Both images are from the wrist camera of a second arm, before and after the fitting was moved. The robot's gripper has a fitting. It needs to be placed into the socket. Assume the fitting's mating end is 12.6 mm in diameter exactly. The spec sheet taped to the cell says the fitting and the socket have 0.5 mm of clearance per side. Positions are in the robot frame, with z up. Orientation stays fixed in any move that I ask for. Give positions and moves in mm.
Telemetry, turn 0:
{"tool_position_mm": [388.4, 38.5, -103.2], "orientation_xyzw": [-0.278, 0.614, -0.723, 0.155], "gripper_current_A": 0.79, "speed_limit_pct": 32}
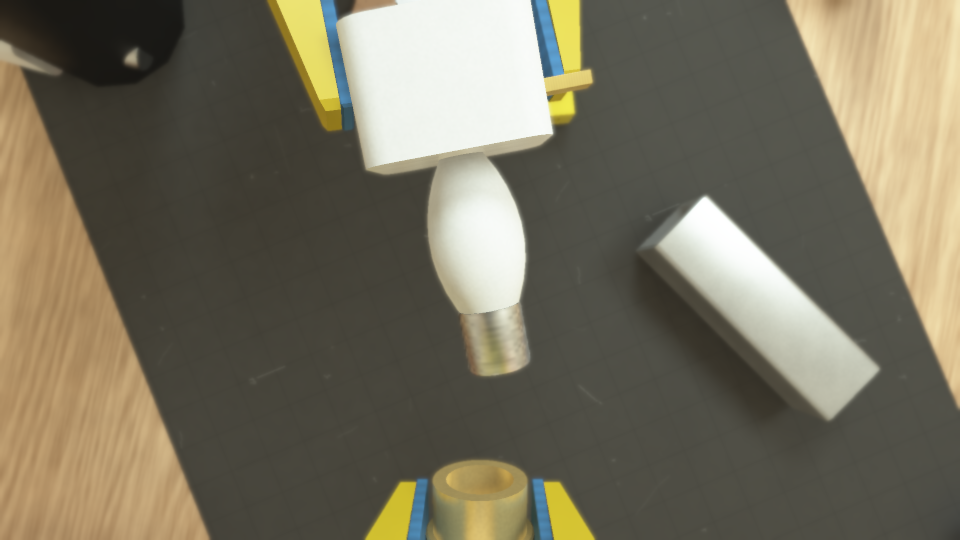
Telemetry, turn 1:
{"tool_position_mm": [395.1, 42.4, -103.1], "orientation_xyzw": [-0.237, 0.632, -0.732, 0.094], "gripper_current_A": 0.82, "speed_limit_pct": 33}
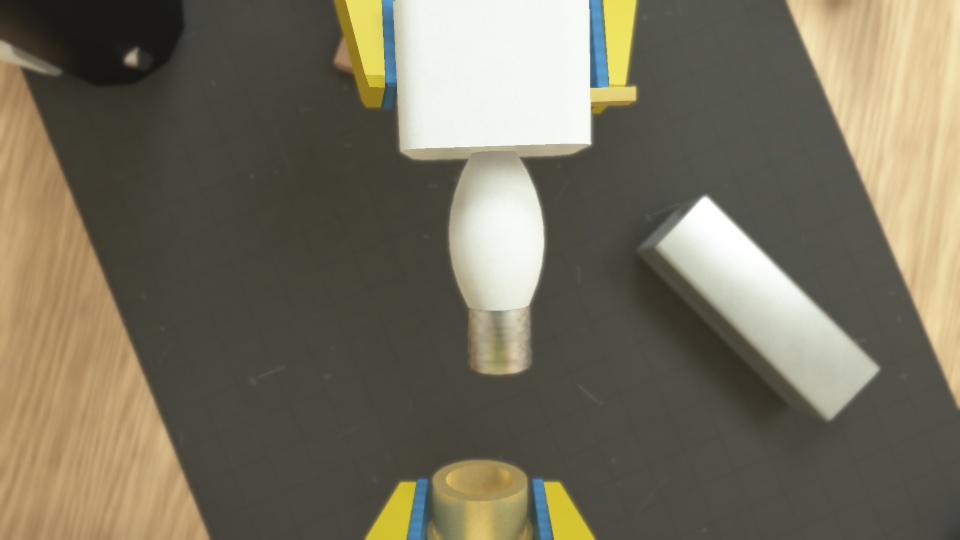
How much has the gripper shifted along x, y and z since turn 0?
[6.7, 3.9, 0.1]
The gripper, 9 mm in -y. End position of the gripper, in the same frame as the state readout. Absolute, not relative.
[395.1, 33.4, -103.1]
